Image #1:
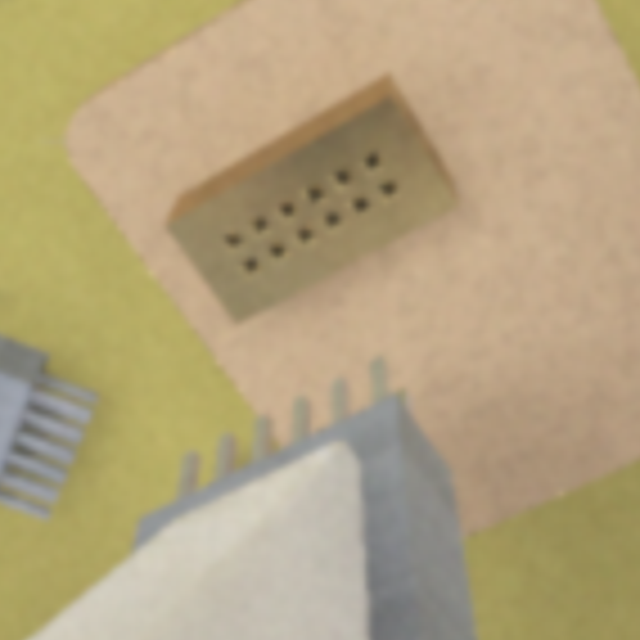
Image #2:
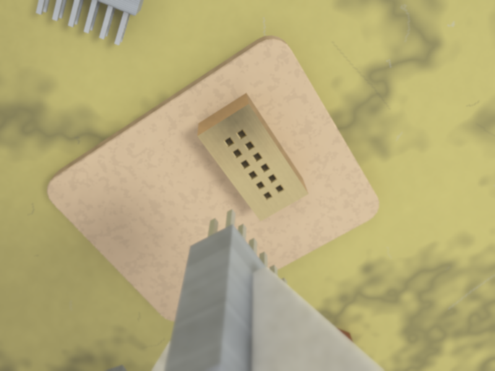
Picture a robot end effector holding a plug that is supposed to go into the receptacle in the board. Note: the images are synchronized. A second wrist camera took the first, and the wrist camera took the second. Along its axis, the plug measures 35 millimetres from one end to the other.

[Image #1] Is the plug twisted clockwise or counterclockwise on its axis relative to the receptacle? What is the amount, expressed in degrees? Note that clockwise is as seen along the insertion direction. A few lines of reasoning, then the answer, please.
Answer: Across its tip, its midline runs from [199, 473] to [396, 376]
Matched to the receptacle, that would run from [199, 473] to [396, 376]
So it's rolled about 0°
=> 0°

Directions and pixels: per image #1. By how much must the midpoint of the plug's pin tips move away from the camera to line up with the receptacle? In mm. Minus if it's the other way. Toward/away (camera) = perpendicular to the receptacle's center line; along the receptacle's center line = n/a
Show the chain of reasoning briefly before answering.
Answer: Image #1: tip at [295, 426], receptacle at [309, 216]
Image #2: tip at [249, 251], receptacle at [254, 166]
Let g be the gap along the axis, d the offset away from image #1's camera, and s the offset to the right in image #1
s ≈ 0.9 mm
In image #1 it looks 16.7 mm out along the axis: 0.39 g + 0.92 d - 0.01 s = 16.7
In image #2 it looks 15.0 mm out along the axis: 0.43 g - 0.23 d + 0.87 s = 15.0
Solving: g = 34.9 mm, d = 3.4 mm
=> -3.4

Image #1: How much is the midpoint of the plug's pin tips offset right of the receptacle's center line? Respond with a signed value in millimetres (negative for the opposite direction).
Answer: 0.9

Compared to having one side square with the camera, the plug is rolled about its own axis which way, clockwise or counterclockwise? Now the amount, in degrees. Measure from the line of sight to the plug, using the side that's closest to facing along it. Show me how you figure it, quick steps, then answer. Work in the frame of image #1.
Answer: Across its tip, its midline runs from [199, 473] to [396, 376]
Square to the camera, that would run from [178, 421] to [411, 430]
So it's rolled about 34° counterclockwise
=> Counterclockwise, 34°
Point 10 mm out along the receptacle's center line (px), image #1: [304, 255]
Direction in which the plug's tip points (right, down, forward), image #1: [0.02, -0.49, 0.87]
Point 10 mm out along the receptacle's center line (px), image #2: [258, 185]
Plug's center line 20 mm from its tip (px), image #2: [247, 337]
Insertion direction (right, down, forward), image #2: [-0.06, -0.45, 0.89]
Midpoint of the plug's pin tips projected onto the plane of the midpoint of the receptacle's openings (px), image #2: [240, 168]
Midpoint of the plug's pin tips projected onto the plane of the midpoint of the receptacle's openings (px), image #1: [314, 246]

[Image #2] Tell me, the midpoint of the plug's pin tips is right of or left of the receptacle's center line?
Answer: Left

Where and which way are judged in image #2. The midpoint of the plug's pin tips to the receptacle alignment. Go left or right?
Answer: Right

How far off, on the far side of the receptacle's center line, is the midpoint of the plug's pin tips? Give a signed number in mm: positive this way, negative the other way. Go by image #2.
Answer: 0.1
